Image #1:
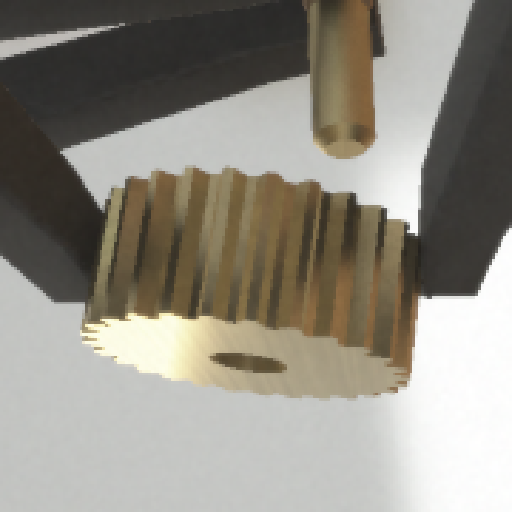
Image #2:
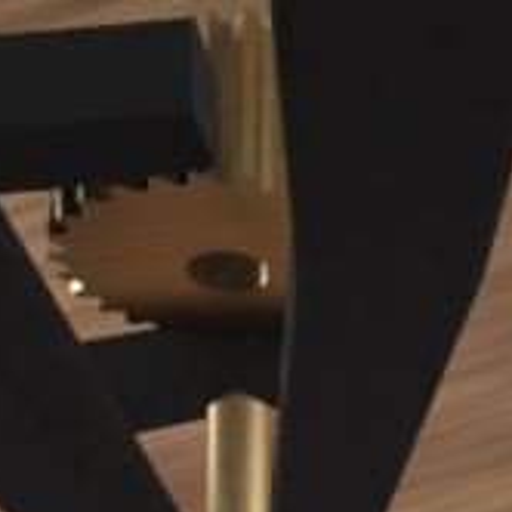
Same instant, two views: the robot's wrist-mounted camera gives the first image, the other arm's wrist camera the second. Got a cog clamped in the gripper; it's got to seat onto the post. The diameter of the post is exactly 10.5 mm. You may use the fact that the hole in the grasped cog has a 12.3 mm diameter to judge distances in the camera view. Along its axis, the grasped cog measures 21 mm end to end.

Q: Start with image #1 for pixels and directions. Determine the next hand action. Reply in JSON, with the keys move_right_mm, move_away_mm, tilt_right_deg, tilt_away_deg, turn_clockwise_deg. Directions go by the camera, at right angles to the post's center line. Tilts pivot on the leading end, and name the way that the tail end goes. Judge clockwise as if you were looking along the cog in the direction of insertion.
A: {"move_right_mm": 13.1, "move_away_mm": -2.3, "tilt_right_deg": 9, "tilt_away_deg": -3, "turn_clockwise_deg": 0}
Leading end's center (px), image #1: (267, 235)
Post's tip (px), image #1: (345, 150)
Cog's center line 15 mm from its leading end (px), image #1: (254, 323)
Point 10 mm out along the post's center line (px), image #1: (347, 205)
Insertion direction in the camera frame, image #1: [-0.06, -0.96, 0.27]
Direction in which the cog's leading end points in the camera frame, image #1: [0.11, -0.97, 0.23]
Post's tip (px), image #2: (240, 404)
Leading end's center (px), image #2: (228, 272)
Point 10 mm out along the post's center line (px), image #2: (241, 346)
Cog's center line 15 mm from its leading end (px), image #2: (229, 172)
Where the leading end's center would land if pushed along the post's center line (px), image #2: (226, 356)
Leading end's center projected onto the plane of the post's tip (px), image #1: (265, 158)
